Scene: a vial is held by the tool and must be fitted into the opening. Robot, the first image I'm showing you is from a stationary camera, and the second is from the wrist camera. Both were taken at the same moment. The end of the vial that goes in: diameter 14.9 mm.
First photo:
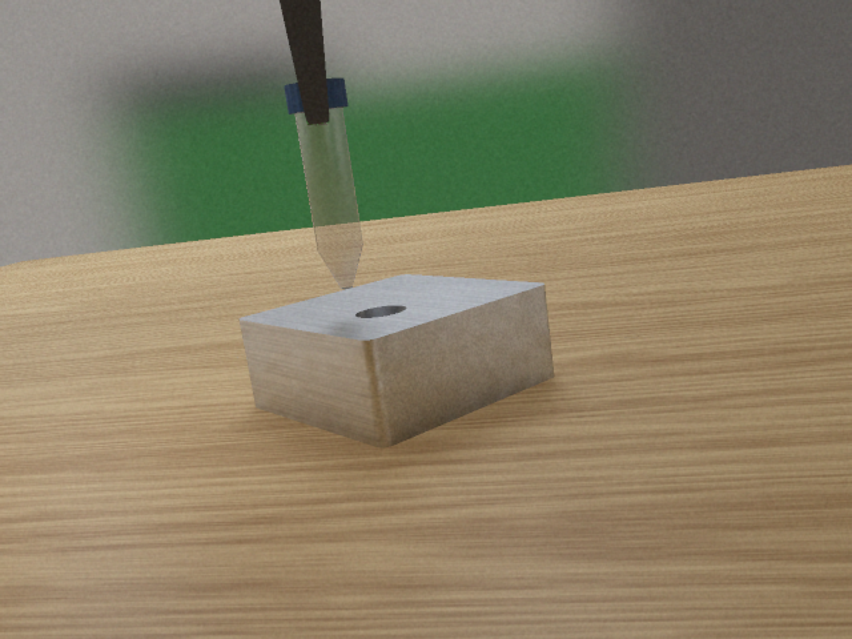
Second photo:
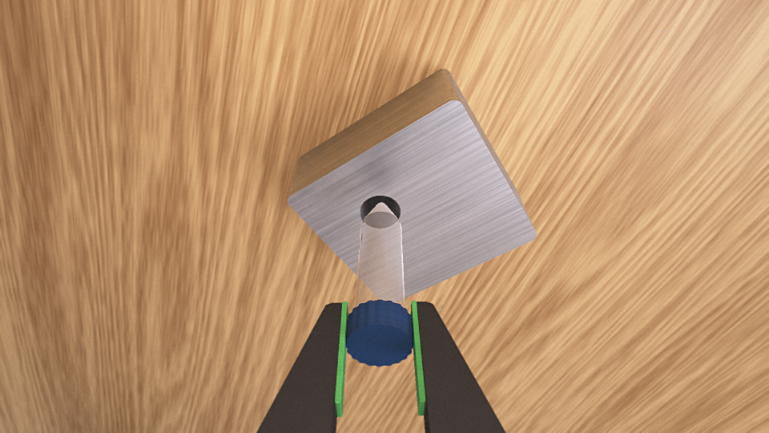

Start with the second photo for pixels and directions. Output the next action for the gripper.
Move the vial 10 mm away from the viewer. Then push it straight in.
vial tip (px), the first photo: (346, 288)
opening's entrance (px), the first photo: (380, 311)
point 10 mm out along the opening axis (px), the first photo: (376, 281)
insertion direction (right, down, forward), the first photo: [0.13, 0.97, 0.22]
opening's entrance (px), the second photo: (380, 212)
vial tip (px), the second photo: (381, 206)
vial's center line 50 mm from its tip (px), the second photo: (380, 303)
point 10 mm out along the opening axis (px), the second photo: (380, 227)
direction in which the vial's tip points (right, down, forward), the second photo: [0.00, -0.60, 0.80]
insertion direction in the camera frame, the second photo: [-0.02, -0.60, 0.80]
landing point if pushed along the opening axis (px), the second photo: (381, 192)
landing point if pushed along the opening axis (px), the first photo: (351, 316)
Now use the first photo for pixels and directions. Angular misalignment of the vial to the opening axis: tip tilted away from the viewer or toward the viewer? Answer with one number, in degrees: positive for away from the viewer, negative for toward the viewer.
1
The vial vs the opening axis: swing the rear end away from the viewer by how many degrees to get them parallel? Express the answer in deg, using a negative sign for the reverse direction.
1
